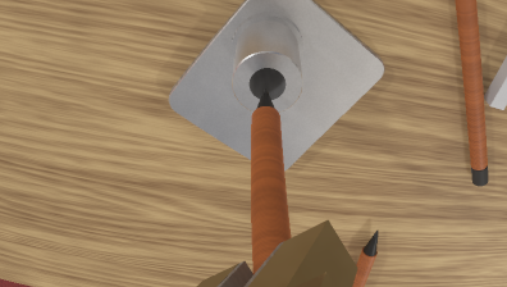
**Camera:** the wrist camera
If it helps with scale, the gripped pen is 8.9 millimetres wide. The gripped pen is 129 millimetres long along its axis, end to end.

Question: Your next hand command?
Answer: It's lined up and straight, so guide it straight in.
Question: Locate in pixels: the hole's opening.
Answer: [267, 84]
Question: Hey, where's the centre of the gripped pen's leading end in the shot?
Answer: [265, 89]
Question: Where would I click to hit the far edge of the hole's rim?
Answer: [267, 100]
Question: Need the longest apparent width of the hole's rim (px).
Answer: 37 px
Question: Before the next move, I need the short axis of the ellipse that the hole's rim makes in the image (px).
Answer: 32 px
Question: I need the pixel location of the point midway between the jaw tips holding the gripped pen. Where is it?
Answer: [276, 275]
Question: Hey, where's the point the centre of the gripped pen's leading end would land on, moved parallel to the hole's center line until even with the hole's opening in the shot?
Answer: [265, 84]
